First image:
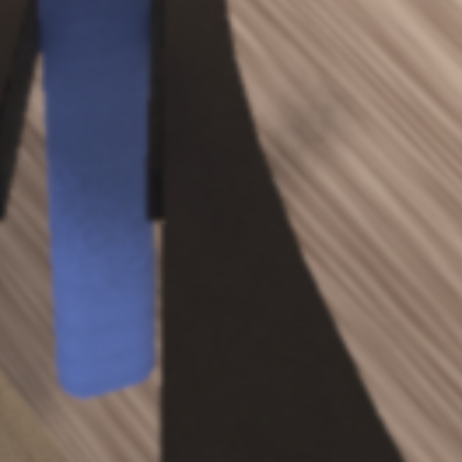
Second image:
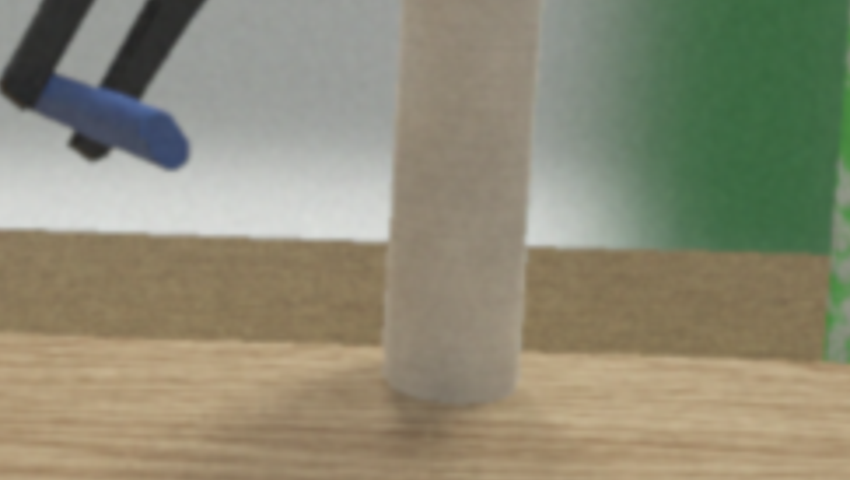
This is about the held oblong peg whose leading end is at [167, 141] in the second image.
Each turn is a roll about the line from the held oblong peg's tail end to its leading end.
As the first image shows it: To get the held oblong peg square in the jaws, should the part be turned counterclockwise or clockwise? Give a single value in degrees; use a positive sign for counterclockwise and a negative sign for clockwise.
-17

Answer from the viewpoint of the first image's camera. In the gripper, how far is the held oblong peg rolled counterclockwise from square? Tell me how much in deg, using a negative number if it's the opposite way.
17
